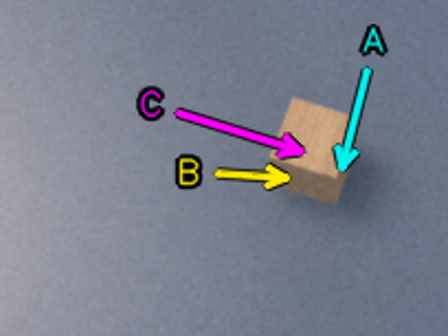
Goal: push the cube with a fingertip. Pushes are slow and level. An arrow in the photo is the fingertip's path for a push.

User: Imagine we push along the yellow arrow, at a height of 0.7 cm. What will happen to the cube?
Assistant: It slides, and turns counterclockwise by about 50° (seen from above).
